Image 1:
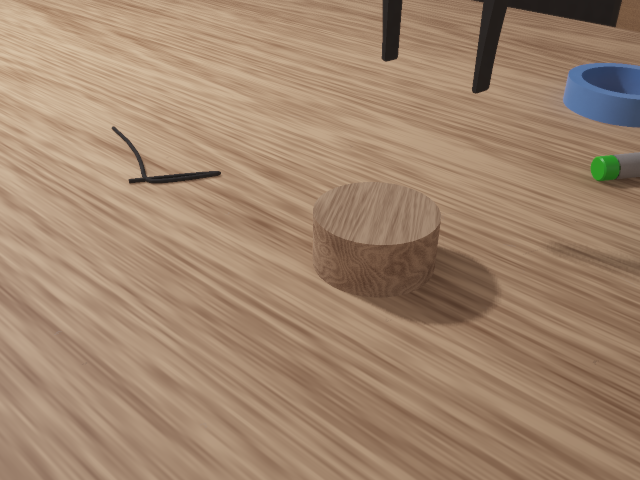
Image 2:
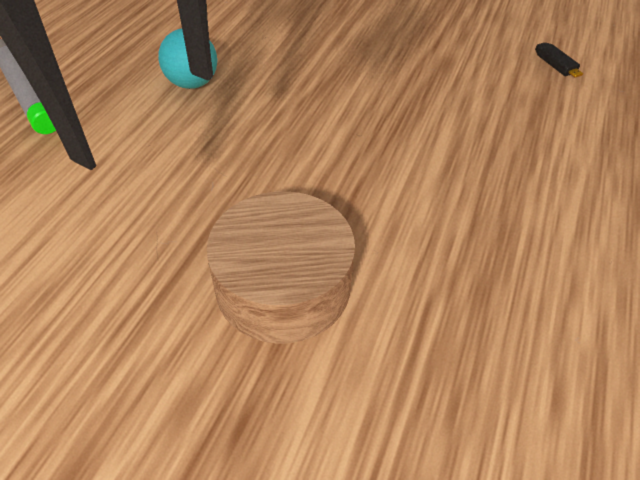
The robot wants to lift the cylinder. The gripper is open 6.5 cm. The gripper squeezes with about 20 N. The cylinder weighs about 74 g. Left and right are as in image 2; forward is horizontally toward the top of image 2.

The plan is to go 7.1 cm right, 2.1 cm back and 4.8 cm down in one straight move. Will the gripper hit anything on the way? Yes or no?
No
